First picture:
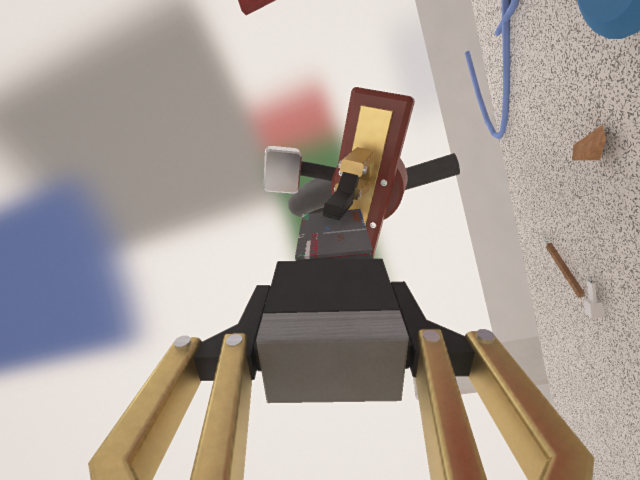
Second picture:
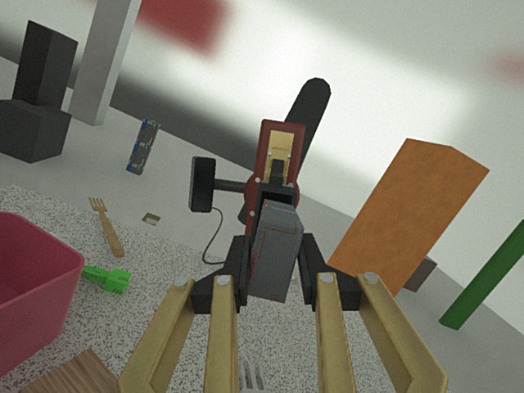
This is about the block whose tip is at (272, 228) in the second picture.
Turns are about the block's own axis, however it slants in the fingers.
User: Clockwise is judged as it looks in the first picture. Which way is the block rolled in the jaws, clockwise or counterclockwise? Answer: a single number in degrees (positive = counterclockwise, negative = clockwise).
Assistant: 16
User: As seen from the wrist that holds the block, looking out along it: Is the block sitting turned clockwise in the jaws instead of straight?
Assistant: Yes
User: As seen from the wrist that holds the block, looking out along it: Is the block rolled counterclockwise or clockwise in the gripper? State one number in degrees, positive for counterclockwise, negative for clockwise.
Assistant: -16
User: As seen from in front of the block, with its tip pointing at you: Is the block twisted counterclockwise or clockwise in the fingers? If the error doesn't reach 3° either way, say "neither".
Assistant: Counterclockwise
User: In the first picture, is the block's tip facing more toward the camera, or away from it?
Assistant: Toward
